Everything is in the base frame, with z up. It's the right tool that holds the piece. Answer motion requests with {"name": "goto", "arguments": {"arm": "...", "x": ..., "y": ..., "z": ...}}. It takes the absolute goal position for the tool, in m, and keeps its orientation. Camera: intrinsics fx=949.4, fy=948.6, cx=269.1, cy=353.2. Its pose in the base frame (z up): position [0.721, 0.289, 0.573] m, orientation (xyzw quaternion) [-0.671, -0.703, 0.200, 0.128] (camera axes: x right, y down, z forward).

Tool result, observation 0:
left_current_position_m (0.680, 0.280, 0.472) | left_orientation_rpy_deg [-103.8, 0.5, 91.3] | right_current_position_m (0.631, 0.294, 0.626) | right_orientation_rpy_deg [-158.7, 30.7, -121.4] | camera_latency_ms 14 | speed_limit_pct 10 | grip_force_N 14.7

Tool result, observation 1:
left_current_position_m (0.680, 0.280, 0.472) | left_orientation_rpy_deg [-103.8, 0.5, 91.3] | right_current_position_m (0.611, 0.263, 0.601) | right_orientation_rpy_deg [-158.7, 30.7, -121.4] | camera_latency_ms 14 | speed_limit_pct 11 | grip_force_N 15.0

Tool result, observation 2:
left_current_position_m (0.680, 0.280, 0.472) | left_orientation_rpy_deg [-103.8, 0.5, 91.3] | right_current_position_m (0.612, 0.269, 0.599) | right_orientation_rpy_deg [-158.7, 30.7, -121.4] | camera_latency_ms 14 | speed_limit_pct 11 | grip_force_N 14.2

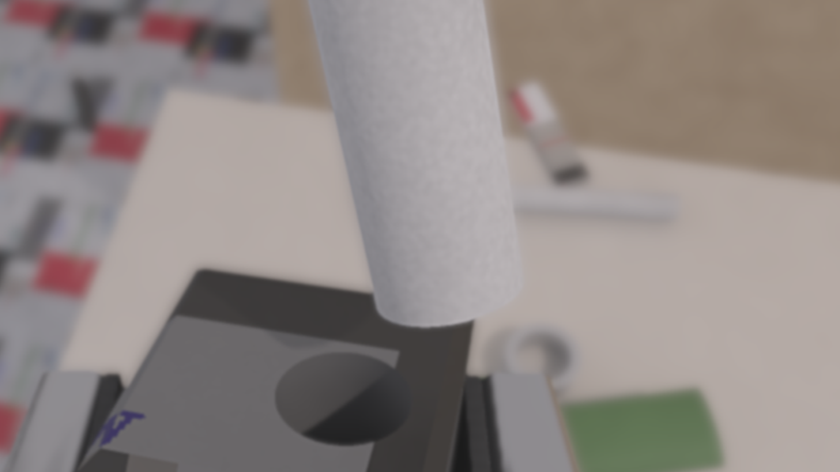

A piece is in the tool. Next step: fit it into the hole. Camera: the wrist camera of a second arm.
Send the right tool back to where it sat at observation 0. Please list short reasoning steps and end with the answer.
Now at (0.612, 0.269, 0.599)
Move by (0.019, 0.025, 0.027)
x: 0.612 + 0.019 = 0.631
y: 0.269 + 0.025 = 0.294
z: 0.599 + 0.027 = 0.626
Answer: {"name": "goto", "arguments": {"arm": "right", "x": 0.631, "y": 0.294, "z": 0.626}}
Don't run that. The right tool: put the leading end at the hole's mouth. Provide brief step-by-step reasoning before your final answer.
Now at (0.612, 0.269, 0.599)
Move by (0.005, -0.009, -0.010)
x: 0.612 + 0.005 = 0.617
y: 0.269 - 0.009 = 0.260
z: 0.599 - 0.010 = 0.589
Answer: {"name": "goto", "arguments": {"arm": "right", "x": 0.617, "y": 0.260, "z": 0.589}}
